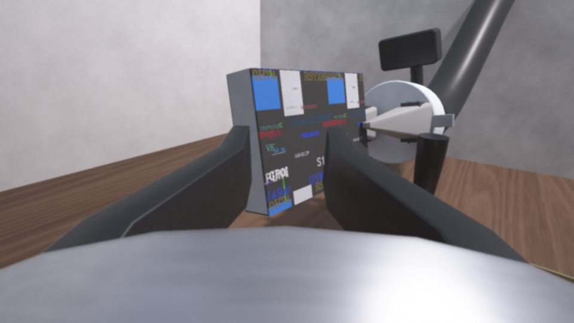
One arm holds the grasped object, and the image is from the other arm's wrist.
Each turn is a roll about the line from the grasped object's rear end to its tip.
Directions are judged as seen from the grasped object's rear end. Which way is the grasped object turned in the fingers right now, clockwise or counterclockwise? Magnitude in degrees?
clockwise, 2°
